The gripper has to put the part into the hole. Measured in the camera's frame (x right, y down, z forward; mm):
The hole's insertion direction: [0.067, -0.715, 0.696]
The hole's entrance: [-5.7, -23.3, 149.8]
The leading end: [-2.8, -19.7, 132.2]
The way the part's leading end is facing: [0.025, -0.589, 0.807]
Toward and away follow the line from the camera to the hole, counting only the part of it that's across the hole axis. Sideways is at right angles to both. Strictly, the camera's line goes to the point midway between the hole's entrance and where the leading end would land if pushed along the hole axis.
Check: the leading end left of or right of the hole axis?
Right

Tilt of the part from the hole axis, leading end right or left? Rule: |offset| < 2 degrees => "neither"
neither

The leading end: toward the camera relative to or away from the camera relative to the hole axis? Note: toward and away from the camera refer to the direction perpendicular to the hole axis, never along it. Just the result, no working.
Toward

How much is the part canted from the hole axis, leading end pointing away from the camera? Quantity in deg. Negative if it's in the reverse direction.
9.9
